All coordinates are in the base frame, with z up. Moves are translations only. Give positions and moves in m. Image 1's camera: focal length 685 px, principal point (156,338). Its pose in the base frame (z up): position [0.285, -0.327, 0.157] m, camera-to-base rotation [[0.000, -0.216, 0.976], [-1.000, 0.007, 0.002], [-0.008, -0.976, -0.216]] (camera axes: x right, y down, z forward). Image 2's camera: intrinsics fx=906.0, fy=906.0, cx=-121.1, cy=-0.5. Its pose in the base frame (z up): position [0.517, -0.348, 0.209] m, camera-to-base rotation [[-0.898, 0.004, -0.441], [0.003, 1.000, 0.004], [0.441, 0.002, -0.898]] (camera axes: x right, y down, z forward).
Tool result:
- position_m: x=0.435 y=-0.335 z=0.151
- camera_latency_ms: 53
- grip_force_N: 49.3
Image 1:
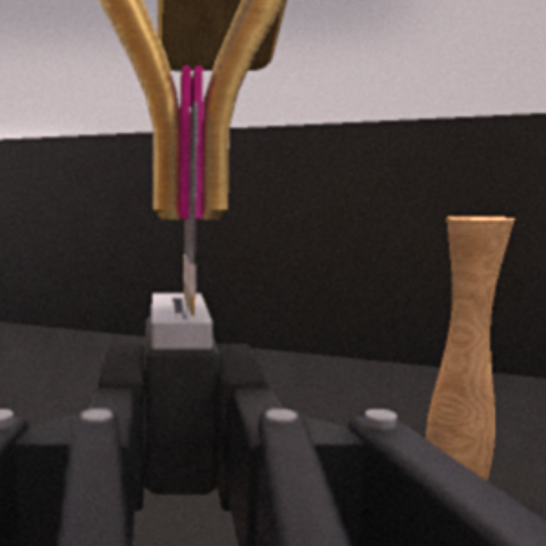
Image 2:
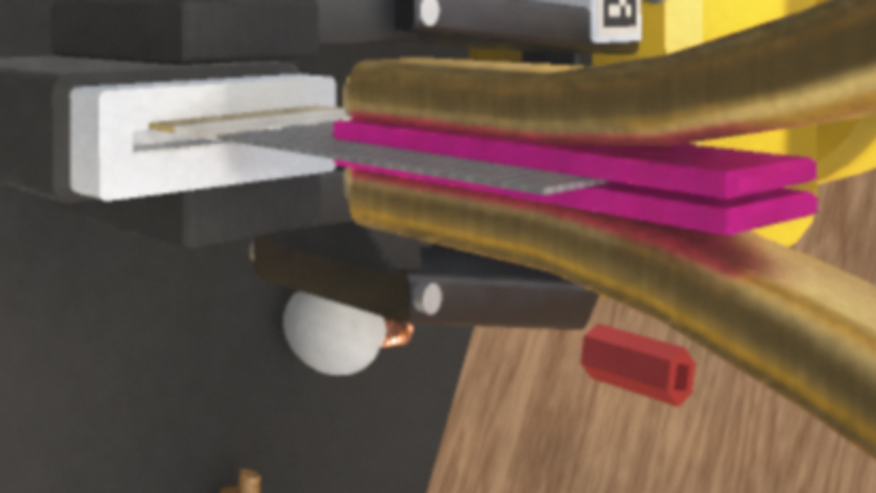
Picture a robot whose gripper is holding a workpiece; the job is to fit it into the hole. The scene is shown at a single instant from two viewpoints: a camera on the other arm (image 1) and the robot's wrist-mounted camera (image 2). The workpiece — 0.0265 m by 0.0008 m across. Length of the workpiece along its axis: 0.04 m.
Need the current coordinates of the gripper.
x=0.435 y=-0.335 z=0.151

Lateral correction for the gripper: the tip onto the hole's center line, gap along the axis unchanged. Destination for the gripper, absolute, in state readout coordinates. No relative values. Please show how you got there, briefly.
Now at x=0.435 y=-0.335 z=0.151
Move by x=0.001 y=0.002 z=0.000
x: 0.435 + 0.001 = 0.436
y: -0.335 + 0.002 = -0.333
z: 0.151 + 0.000 = 0.151
Final answer: x=0.436 y=-0.333 z=0.151
